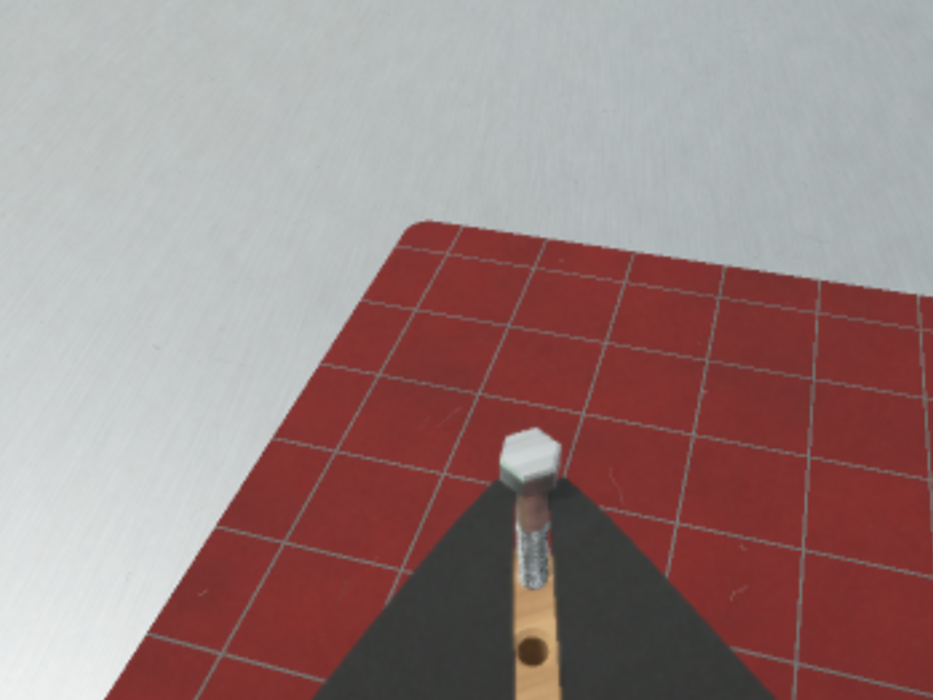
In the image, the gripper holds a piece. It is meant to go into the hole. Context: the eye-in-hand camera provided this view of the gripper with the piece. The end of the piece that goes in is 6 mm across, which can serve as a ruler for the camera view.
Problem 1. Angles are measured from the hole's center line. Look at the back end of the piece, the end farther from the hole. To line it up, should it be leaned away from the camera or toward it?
Away
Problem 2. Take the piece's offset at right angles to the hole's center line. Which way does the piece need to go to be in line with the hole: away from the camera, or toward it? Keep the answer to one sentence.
It needs to go toward the camera.
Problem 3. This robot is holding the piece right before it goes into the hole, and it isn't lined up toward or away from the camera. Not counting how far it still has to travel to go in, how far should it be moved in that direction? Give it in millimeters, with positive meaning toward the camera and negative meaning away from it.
+2.3 mm
